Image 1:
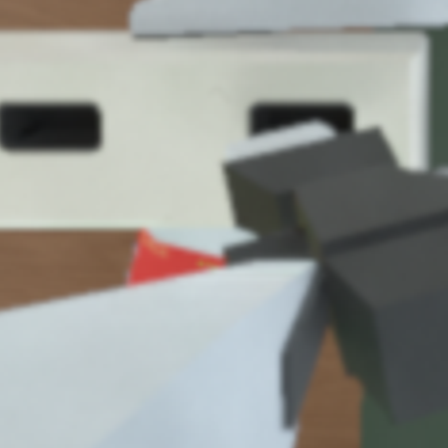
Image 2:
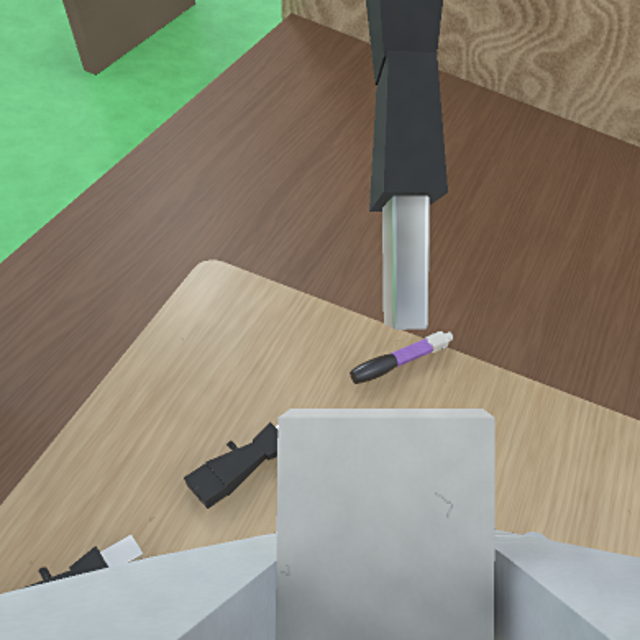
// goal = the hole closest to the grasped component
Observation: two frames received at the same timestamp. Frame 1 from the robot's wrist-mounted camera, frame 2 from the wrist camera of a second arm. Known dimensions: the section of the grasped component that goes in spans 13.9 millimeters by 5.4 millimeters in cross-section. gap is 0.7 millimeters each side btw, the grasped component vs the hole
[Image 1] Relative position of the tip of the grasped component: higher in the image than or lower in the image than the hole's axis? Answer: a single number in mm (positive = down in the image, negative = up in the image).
0.4
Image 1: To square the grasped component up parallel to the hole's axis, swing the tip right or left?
right
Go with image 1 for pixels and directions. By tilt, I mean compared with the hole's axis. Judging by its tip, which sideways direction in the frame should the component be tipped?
Right
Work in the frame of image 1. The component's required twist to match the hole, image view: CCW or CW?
CW
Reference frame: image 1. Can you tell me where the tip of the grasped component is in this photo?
(276, 150)
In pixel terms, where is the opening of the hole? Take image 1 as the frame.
(301, 127)
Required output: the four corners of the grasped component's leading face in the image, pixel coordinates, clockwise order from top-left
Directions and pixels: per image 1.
(226, 144), (317, 122), (324, 157), (233, 178)
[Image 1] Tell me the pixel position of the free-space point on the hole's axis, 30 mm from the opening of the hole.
(272, 166)
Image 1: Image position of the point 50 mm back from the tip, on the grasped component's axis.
(384, 236)
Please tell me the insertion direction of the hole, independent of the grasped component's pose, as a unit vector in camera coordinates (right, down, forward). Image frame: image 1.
[0.01, -0.20, 0.98]
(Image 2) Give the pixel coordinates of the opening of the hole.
(406, 425)
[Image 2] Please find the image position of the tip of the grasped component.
(404, 326)
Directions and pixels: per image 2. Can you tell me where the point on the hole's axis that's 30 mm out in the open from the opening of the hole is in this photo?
(407, 239)
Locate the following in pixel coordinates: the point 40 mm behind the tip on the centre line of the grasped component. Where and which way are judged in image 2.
(404, 24)
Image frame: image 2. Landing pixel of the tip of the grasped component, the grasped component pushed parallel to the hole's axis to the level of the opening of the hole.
(403, 427)
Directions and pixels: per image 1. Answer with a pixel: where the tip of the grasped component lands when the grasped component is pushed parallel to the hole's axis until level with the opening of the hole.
(291, 130)
